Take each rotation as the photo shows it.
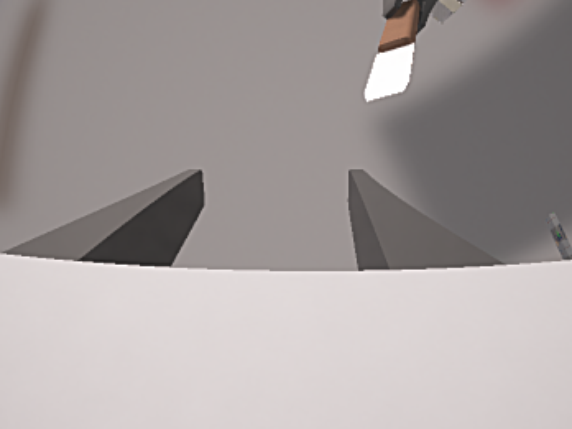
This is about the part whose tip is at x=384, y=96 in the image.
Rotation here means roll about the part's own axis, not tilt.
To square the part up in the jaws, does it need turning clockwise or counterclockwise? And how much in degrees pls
Counterclockwise, 29°
